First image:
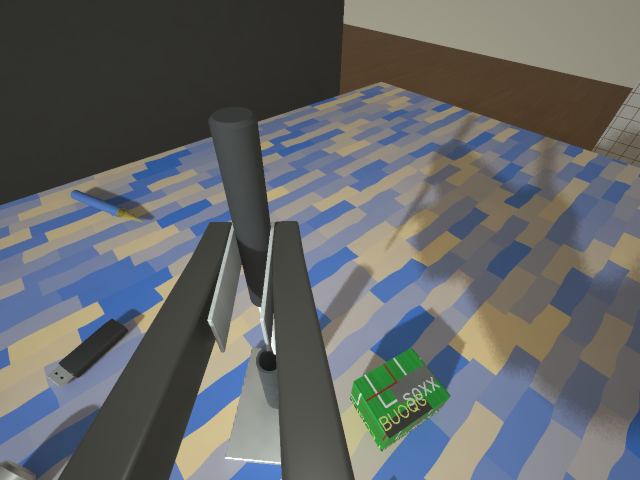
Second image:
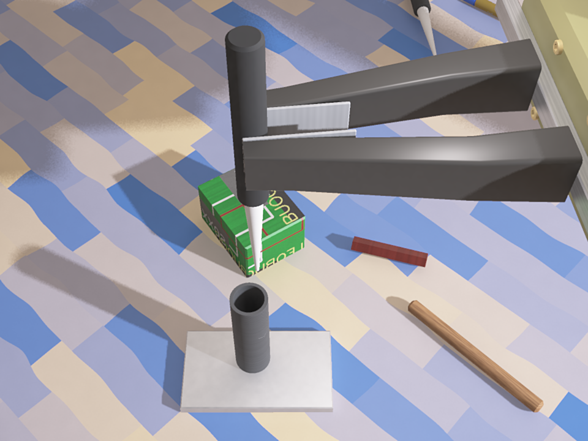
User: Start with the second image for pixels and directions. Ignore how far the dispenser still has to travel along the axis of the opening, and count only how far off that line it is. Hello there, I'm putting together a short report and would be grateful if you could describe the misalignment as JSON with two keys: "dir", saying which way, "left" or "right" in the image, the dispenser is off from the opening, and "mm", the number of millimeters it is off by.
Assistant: {"dir": "right", "mm": 4.2}

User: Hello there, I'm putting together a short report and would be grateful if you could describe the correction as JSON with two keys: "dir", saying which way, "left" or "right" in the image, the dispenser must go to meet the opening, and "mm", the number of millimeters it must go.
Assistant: {"dir": "left", "mm": 4.2}

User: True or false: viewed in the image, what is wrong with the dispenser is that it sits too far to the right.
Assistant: True

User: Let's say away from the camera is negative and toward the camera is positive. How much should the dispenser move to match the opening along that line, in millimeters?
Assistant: +4.1 mm

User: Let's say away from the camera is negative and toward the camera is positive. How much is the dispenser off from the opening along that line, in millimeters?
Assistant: -4.1 mm

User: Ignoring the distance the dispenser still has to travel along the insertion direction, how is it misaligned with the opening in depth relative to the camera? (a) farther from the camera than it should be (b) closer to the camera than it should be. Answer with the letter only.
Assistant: a
